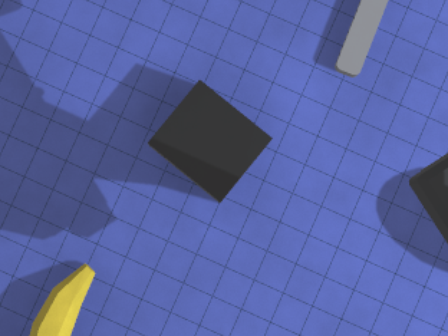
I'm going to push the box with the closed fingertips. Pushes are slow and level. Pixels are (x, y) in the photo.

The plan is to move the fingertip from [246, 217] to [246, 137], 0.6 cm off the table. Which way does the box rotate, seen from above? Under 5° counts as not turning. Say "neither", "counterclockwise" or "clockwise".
counterclockwise
